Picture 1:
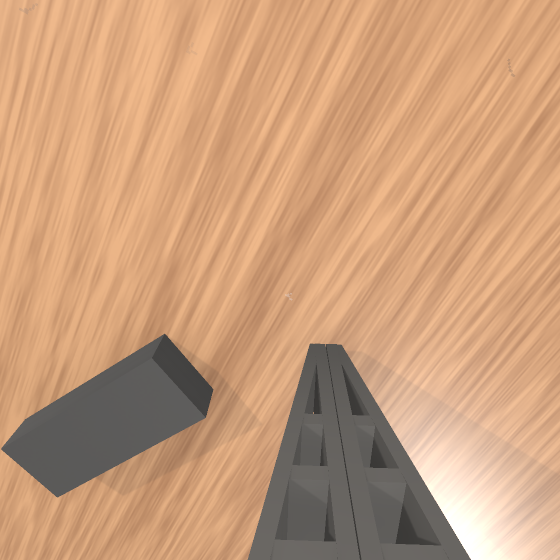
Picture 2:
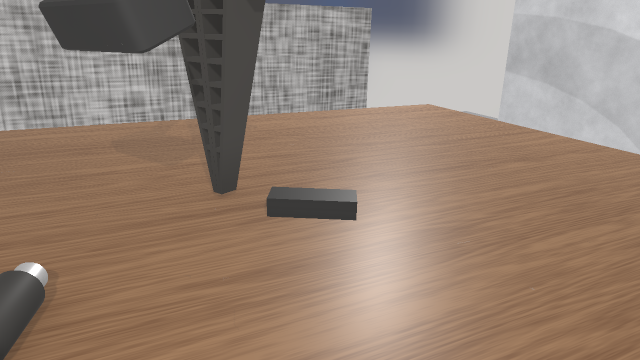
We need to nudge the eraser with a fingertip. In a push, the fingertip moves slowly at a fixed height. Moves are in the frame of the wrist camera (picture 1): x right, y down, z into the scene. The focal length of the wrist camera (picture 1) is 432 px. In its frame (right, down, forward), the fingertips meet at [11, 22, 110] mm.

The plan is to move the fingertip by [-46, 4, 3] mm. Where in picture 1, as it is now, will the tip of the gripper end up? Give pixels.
[147, 377]

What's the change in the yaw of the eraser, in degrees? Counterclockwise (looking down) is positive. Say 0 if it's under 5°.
9

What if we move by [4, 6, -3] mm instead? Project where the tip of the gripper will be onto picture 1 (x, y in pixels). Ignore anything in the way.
[342, 392]

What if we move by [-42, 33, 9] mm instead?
[169, 478]

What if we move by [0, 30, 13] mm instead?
[319, 461]
